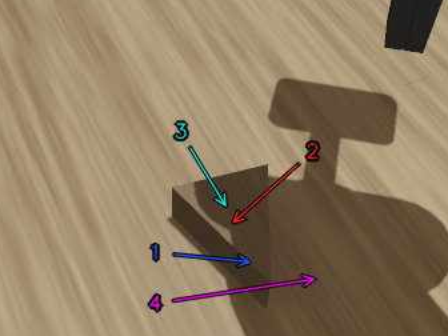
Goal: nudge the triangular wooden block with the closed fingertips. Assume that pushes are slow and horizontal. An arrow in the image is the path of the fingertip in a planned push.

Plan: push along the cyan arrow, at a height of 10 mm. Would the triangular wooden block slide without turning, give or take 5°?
Yes
